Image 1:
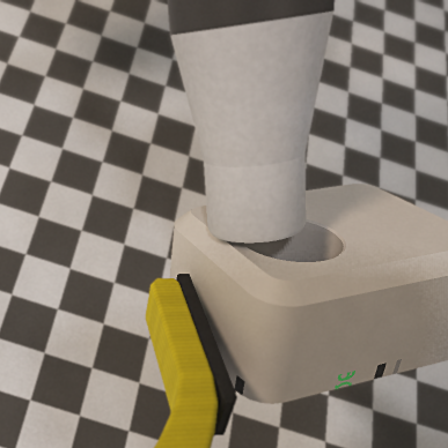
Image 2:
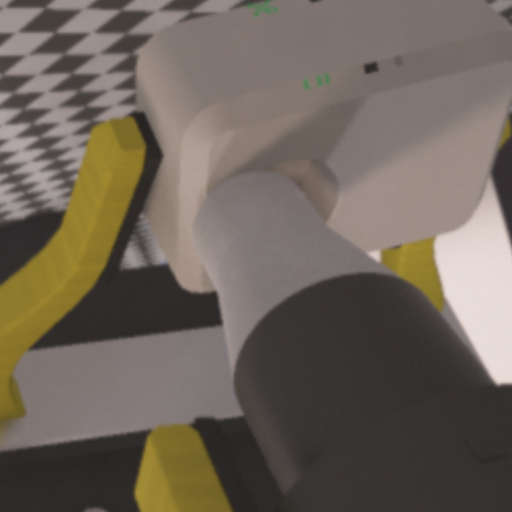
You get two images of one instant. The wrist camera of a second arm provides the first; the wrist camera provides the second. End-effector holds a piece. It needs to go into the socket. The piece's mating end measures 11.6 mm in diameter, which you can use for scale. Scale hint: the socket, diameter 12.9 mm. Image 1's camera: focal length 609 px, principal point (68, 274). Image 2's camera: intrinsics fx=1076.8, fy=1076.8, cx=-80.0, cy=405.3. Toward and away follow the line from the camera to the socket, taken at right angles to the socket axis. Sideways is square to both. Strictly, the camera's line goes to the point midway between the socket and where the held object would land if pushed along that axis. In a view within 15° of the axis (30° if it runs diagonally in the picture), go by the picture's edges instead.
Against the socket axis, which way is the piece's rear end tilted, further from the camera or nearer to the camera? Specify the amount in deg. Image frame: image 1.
5.8° further
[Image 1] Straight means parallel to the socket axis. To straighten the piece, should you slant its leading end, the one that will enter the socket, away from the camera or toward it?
away
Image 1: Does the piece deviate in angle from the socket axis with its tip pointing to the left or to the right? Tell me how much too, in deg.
10.3° right
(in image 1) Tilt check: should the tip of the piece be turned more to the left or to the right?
left
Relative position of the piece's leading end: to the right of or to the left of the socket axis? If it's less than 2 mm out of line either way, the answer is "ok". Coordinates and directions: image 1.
left
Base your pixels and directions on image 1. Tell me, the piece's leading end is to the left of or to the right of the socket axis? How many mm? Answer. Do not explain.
4.1 mm left
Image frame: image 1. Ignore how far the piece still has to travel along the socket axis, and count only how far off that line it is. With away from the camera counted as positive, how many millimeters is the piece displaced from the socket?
-1.6 mm
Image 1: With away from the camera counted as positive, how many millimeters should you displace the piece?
1.6 mm
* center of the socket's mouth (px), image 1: (289, 236)
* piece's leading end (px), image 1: (255, 228)
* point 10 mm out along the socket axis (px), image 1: (303, 160)
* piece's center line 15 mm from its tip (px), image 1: (251, 105)
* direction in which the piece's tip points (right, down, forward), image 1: [0.14, 0.93, 0.35]
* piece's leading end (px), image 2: (246, 220)
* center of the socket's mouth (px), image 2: (280, 212)
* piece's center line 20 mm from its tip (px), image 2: (318, 333)
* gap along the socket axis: 1.3 mm
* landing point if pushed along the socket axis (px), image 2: (242, 212)
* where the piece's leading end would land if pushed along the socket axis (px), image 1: (254, 237)
